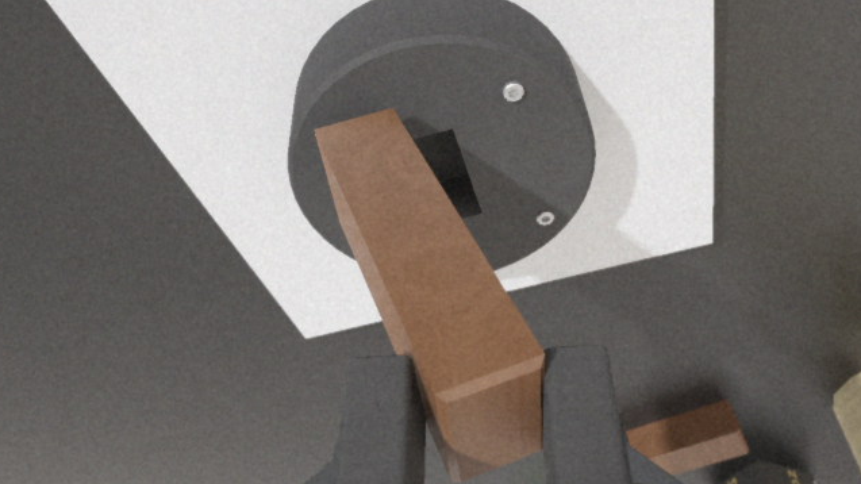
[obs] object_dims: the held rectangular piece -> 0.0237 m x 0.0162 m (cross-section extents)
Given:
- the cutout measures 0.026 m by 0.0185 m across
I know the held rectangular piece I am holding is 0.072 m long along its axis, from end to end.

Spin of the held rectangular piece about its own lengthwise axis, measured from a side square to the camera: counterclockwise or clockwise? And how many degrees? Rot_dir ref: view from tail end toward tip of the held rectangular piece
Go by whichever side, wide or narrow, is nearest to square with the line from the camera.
12° clockwise

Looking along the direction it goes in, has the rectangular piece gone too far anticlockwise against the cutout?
No

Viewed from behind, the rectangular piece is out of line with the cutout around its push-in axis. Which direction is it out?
Clockwise

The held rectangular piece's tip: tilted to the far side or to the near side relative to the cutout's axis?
far side

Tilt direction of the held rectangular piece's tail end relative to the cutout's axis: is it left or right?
right

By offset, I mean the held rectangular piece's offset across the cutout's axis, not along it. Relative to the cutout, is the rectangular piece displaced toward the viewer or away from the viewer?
Toward the viewer

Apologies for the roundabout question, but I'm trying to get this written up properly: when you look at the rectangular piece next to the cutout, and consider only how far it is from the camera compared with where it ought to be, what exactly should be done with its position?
Move it farther from the camera

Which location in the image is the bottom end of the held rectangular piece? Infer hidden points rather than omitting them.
(363, 164)

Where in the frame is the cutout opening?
(429, 183)

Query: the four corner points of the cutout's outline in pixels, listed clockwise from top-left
(371, 150), (452, 128), (482, 213), (410, 231)

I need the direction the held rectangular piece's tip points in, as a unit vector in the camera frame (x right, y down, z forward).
[-0.38, -0.67, 0.64]

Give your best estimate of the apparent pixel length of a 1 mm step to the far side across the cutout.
3.4

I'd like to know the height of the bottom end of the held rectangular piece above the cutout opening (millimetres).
7

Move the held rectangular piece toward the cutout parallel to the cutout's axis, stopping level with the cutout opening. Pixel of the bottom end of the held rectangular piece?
(363, 144)

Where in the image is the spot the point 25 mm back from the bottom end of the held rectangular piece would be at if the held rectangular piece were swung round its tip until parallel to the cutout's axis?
(361, 250)
